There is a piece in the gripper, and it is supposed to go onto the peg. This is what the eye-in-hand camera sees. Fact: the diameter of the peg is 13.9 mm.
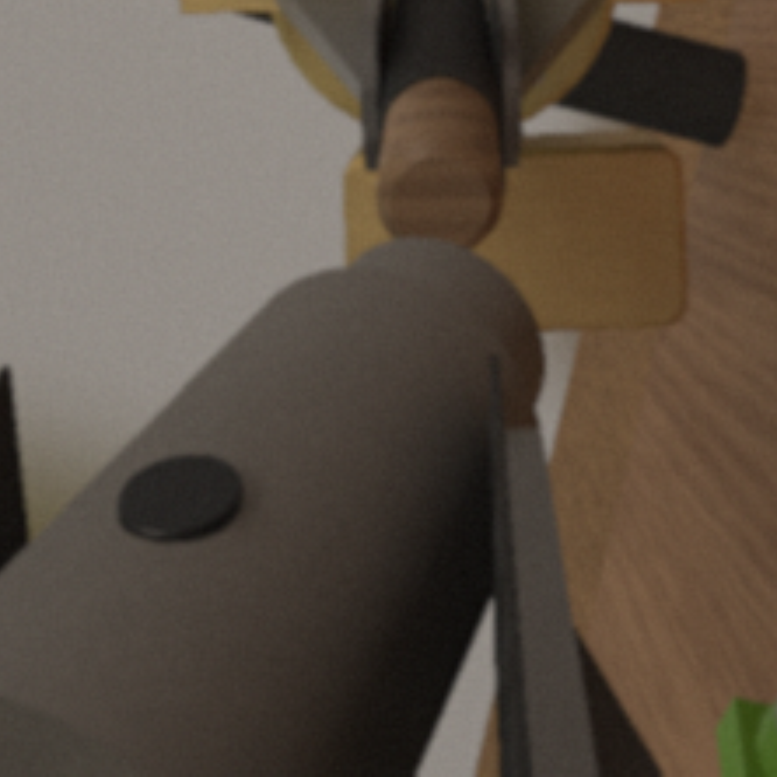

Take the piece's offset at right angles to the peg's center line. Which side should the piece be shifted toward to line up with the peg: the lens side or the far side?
the far side

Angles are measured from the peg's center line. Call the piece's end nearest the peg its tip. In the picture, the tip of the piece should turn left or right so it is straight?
left

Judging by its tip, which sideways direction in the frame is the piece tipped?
Right
